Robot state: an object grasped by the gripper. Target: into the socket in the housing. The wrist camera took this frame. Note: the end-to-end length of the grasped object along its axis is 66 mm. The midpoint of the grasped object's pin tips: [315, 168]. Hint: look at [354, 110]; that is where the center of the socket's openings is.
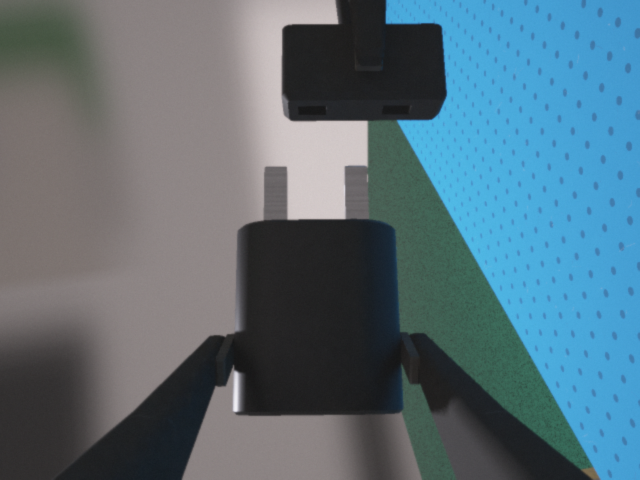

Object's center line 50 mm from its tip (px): [317, 350]
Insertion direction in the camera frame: [-0.01, -0.97, 0.25]
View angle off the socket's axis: 63°
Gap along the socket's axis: 11 mm
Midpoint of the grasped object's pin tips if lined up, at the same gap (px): [355, 148]
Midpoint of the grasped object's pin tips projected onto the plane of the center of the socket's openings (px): [315, 132]
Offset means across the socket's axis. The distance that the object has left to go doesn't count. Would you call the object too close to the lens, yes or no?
No
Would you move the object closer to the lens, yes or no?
Yes
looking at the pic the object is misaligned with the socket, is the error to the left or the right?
to the left
